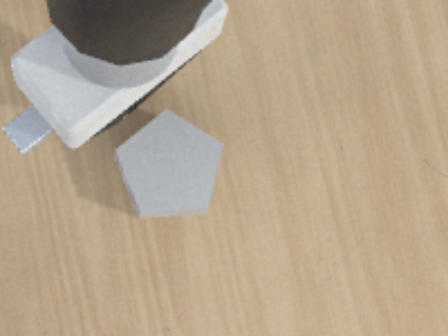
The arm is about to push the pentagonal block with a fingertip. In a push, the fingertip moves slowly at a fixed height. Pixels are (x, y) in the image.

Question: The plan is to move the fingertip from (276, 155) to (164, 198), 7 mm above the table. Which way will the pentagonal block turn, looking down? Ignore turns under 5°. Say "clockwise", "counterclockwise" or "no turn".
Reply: clockwise
